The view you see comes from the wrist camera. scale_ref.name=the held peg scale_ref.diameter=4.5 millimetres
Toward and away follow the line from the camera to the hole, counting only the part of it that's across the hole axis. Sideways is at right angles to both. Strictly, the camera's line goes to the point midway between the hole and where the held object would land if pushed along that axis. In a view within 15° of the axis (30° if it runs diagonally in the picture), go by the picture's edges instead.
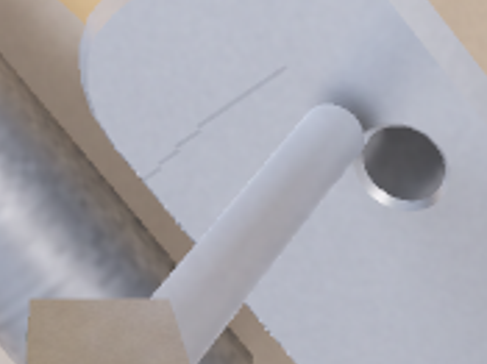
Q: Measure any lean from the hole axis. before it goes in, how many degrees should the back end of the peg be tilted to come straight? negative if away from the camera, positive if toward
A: -2°

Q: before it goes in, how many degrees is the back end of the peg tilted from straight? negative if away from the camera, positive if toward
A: +2°

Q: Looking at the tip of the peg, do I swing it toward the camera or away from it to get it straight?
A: Toward

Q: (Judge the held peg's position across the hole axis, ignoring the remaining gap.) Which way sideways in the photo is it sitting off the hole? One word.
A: left

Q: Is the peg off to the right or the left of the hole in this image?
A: The left
